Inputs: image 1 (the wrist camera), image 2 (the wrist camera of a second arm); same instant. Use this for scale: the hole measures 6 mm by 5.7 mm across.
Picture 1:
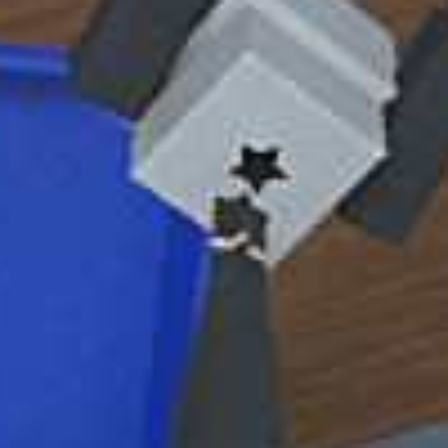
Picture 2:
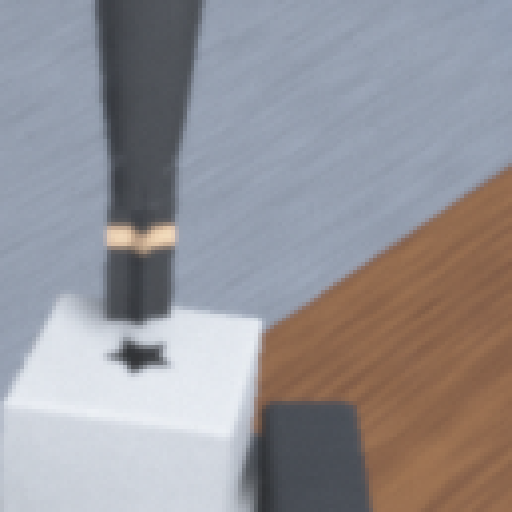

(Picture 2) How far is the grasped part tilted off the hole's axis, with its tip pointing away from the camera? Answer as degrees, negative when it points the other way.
-5
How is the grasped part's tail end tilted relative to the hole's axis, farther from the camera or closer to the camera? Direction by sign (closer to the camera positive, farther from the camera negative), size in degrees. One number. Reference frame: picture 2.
-5
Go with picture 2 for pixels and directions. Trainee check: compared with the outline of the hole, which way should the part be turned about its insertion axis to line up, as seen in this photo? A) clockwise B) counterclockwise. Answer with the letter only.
A
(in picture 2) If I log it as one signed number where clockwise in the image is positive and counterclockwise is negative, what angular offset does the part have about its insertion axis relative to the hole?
-20°
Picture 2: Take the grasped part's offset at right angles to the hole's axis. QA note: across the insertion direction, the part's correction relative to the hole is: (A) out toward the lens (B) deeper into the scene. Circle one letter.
A
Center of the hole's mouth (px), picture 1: [258, 167]
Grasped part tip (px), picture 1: [238, 211]
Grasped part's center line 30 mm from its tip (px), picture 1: [228, 420]
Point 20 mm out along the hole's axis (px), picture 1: [259, 281]
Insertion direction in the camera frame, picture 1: [-0.07, -0.53, 0.84]
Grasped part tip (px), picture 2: [135, 314]
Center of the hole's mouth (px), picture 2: [139, 356]
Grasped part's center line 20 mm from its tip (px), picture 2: [145, 81]
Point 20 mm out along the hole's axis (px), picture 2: [154, 125]
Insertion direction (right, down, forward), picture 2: [-0.09, 0.94, 0.32]
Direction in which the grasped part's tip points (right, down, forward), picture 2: [-0.06, 0.97, 0.23]
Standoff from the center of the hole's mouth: 1.1 mm
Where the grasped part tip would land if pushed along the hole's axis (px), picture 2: [135, 326]
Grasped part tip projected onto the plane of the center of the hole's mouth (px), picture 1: [238, 205]
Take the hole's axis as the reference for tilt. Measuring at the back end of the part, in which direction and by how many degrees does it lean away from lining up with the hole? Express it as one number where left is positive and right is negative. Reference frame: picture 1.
+2°
